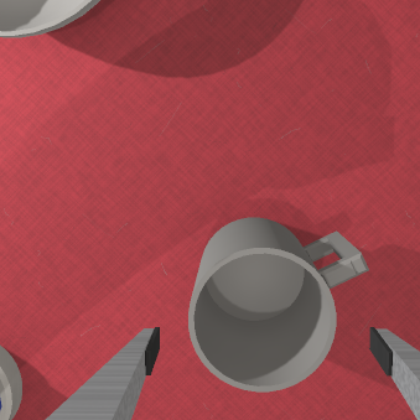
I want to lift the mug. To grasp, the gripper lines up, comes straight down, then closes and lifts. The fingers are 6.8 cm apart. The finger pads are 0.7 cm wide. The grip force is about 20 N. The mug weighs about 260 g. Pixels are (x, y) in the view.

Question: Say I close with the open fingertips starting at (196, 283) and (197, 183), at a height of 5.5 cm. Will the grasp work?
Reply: No.
